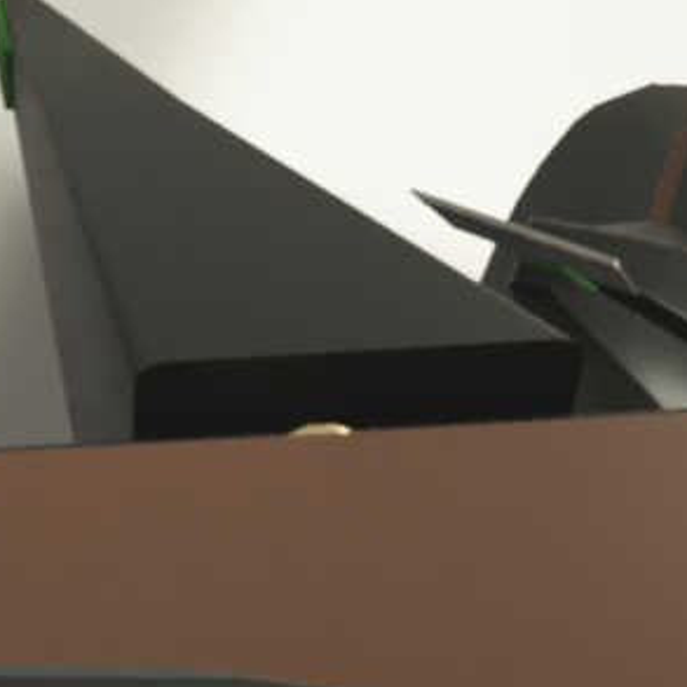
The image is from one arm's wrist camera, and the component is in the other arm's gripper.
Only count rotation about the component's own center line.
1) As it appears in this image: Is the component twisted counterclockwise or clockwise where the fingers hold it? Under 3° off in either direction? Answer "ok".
Clockwise
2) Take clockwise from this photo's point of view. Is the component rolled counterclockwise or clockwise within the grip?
Clockwise
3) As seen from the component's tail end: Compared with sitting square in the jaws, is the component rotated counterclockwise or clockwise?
Counterclockwise
